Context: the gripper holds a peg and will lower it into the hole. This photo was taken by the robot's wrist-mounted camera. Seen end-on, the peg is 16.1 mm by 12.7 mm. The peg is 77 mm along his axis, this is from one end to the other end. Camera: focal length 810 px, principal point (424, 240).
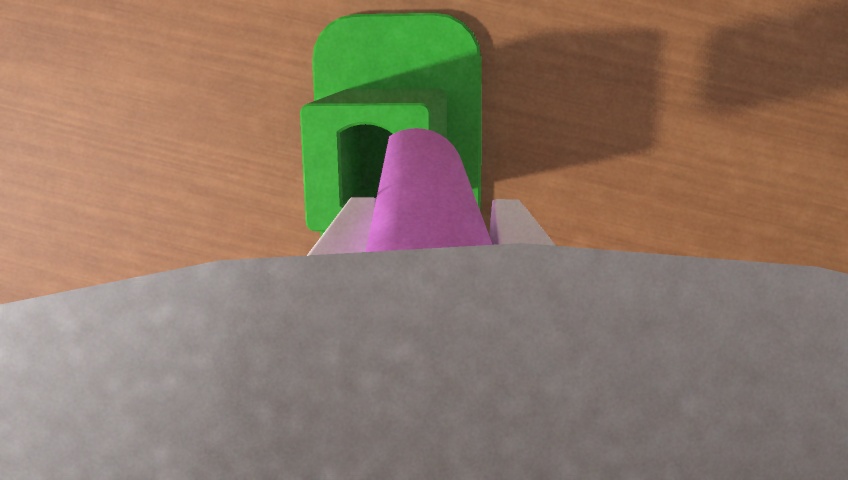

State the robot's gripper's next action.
Swing the peg's tail end 7° left, pivoting on its tip. Move the peg 10.4 mm left and 0.9 mm down in the image. Then slide it straight in.
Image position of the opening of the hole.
(366, 169)
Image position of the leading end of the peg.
(416, 175)
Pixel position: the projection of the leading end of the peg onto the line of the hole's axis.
(356, 179)
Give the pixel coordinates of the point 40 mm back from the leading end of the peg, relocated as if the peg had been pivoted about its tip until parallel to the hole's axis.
(377, 233)
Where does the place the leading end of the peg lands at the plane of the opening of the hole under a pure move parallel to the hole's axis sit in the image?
(422, 165)
